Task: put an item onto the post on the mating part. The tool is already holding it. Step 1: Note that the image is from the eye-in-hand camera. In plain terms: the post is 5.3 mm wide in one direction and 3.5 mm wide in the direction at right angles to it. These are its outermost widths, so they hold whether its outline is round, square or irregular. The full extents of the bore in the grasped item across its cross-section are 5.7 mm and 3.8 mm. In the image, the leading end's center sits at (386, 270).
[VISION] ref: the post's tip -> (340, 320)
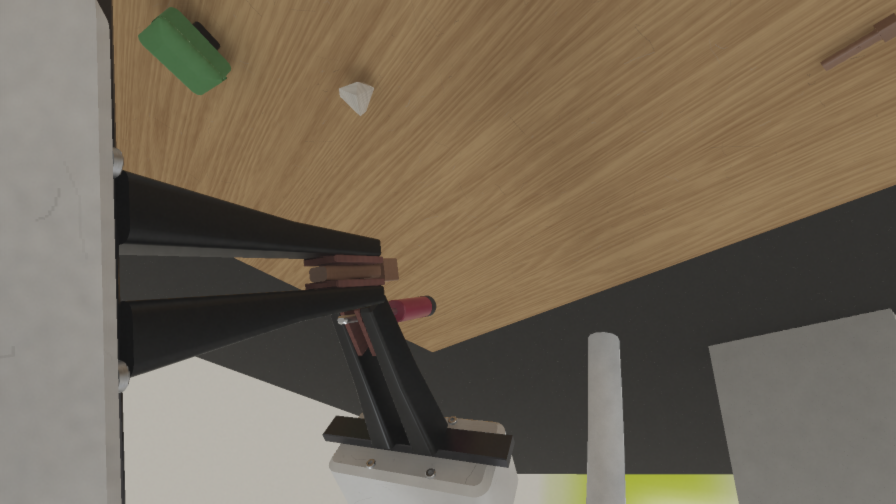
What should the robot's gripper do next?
Move the item 18.1 mm down in the image and 25.1 mm away from the camera. Then slide it straight on.

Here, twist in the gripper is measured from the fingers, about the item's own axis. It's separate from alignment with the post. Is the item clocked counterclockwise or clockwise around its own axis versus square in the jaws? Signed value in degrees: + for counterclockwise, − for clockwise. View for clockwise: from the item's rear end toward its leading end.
1
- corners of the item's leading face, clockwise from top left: (374, 261), (397, 257), (399, 280), (377, 282)
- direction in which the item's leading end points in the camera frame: [0.42, 0.01, 0.91]
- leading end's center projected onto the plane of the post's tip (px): (387, 270)
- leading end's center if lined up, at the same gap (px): (340, 320)
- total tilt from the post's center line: 2°
